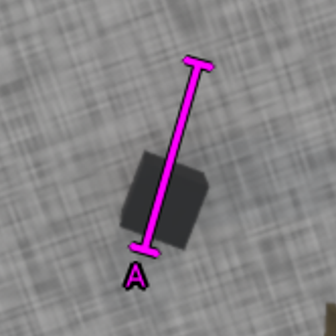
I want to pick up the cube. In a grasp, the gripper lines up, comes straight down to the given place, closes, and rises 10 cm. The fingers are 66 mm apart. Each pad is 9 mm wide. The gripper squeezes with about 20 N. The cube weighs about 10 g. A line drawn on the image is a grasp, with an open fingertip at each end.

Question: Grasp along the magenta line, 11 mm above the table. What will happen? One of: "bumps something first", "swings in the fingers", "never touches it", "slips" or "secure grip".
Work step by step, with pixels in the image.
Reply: Open fingertips: (144, 249) and (198, 63)
Way in: clear.
The fingers overlap it by 11 mm from their tips.
Width at the pads: 22 mm
Once gripped, the pads press on it head-on.
Weight: about 10 g
Center of mass: (163, 198), 1 mm horizontally from the middle of where it's gripped
The pads can hold that.
Answer: secure grip
